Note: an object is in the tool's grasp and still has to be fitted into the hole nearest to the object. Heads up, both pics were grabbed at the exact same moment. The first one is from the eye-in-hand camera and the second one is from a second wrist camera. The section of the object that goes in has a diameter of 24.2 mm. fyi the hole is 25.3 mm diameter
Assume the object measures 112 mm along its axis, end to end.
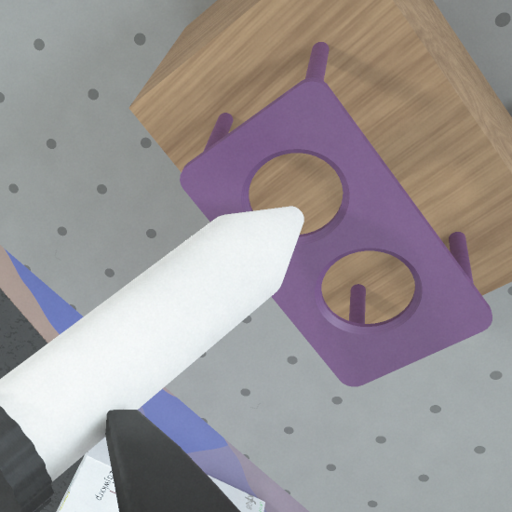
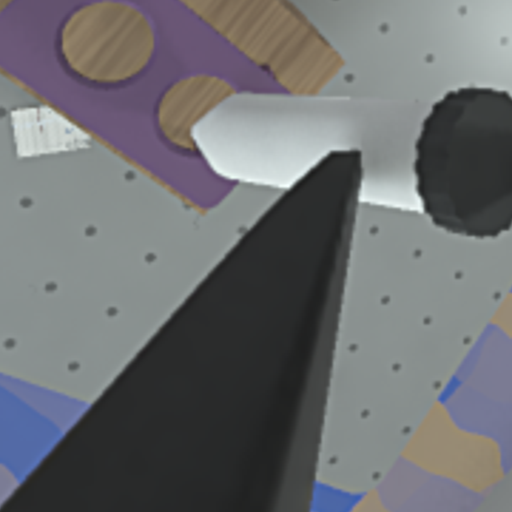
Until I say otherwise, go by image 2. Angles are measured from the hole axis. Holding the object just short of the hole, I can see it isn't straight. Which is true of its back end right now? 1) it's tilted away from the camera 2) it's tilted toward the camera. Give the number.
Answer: 2

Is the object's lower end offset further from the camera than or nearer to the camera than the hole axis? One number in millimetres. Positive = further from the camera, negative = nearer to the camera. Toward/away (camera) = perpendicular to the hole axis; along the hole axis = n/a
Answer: 0.6

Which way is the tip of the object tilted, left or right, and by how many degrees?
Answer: Left, 29.6 degrees

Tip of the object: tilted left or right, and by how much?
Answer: Left by 29.6°
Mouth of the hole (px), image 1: x=294, y=198
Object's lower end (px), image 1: x=294, y=216
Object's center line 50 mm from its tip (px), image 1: x=170, y=315
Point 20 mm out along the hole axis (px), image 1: x=287, y=230
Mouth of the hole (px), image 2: x=201, y=115
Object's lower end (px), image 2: x=200, y=131
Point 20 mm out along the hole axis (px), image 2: x=205, y=137
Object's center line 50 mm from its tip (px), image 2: x=304, y=142
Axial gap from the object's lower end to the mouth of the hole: 12.4 mm
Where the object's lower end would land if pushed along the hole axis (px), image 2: x=198, y=117
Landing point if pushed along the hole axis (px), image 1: x=297, y=197

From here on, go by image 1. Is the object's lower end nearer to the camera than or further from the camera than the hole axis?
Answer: Nearer
